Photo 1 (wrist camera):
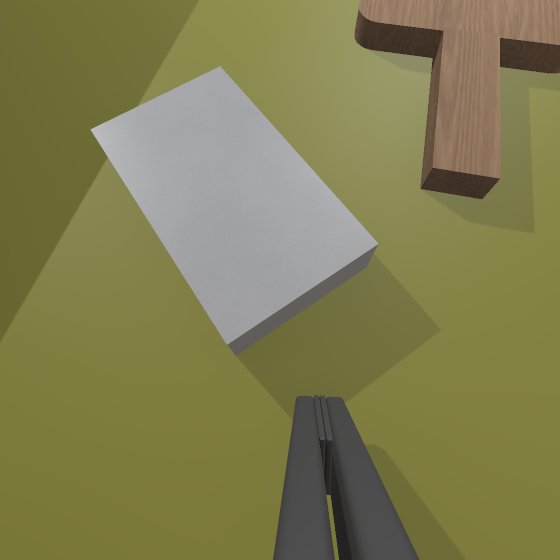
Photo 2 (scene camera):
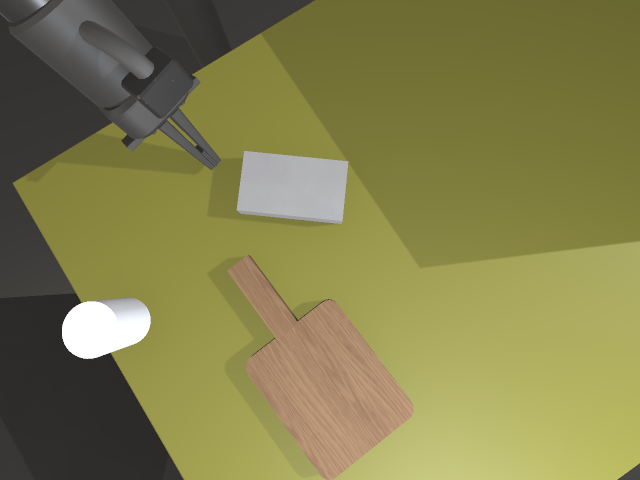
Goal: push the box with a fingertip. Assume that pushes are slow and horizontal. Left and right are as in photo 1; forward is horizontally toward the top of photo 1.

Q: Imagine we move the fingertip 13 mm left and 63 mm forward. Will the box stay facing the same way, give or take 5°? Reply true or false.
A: false

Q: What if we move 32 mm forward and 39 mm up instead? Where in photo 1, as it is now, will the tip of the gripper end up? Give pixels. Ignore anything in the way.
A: (326, 283)

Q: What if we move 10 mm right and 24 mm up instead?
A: (364, 418)

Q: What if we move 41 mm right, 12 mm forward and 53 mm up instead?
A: (549, 350)
